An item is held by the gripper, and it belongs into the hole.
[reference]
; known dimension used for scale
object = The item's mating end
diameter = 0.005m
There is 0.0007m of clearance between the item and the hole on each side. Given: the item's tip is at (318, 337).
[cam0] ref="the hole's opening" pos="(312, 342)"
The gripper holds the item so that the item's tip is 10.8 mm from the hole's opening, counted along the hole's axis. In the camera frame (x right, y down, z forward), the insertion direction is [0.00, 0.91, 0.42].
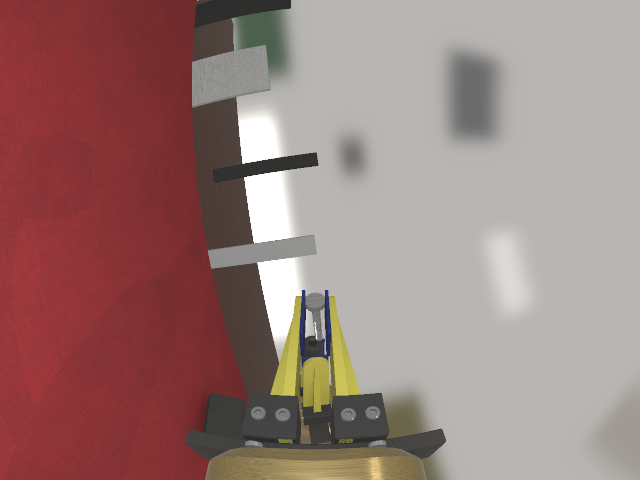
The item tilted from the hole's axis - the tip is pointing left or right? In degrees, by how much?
right, 4°
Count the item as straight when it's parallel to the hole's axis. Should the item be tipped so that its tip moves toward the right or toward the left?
Its tip should move toward the left.
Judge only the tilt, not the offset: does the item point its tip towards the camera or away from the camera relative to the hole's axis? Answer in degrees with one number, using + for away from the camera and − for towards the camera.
+9
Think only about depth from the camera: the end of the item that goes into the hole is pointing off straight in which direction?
Away from the camera
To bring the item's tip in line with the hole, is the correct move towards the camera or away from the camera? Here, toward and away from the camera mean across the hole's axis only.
away
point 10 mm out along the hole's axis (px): (312, 332)
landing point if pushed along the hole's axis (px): (318, 348)
